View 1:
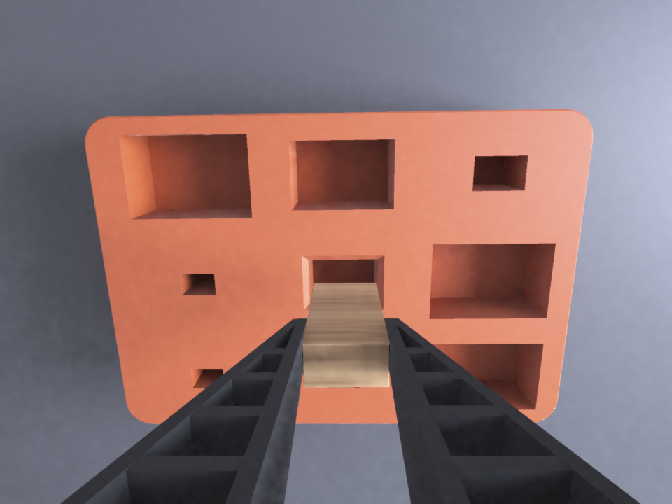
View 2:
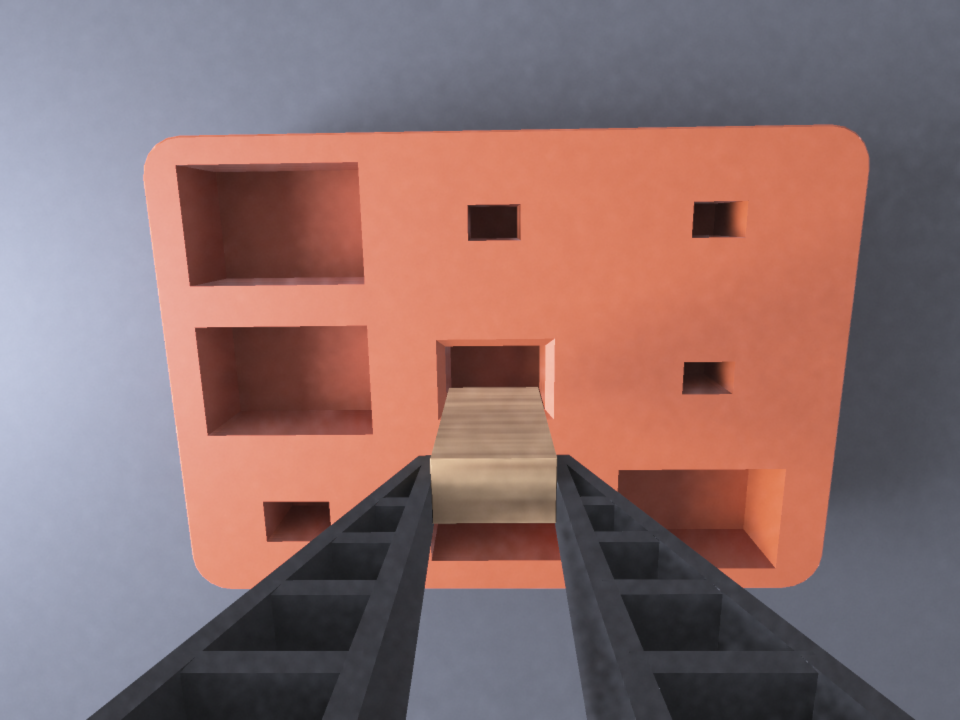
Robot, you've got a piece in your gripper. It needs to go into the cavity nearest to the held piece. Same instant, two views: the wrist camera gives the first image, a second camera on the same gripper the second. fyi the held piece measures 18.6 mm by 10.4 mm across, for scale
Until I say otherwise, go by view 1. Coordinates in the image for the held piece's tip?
(345, 298)
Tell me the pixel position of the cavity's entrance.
(343, 283)
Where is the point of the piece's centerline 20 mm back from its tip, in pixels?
(345, 326)
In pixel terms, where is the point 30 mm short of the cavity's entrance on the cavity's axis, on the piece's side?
(343, 318)
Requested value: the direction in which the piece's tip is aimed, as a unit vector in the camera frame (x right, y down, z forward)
[0.01, -0.26, 0.97]
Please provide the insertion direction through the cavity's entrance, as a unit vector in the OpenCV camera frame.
[0.02, -0.26, 0.97]
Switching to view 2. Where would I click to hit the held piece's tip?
(493, 410)
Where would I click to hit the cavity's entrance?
(495, 380)
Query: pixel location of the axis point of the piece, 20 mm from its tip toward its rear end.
(493, 444)
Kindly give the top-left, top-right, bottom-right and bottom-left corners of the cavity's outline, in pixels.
(444, 347), (546, 346), (545, 411), (446, 412)
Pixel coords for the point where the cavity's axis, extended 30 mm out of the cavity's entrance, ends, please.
(496, 418)
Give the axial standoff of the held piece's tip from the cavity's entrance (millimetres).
19.5
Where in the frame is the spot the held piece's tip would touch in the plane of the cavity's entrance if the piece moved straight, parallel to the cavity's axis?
(493, 386)
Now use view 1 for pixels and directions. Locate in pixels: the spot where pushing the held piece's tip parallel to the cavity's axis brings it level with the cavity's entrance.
(344, 278)
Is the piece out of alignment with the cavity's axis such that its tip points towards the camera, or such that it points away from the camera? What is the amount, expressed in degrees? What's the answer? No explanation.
0°
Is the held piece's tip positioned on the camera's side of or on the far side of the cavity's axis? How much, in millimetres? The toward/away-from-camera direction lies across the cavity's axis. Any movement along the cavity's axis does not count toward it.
1.7 mm to the camera's side
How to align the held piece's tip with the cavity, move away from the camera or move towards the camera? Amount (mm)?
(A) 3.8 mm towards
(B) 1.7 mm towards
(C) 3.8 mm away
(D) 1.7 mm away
D
